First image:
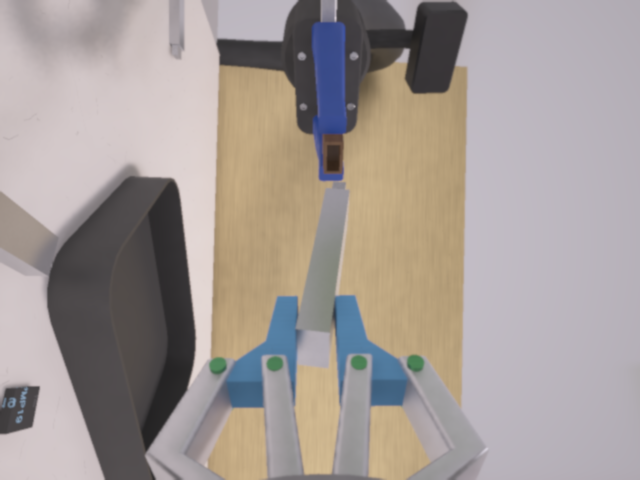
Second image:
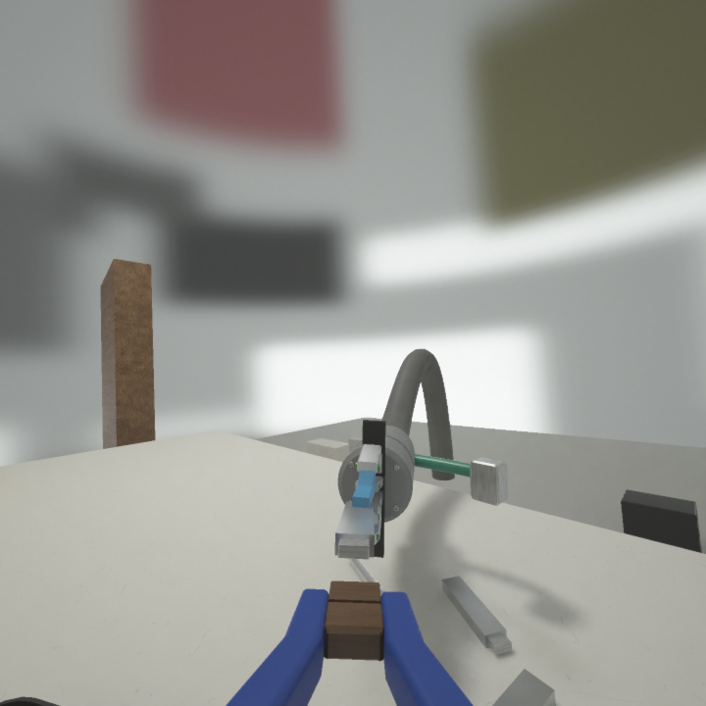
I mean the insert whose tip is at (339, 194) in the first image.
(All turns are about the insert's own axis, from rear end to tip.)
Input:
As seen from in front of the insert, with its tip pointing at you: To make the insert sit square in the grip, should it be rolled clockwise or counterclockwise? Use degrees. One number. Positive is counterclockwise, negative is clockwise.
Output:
0
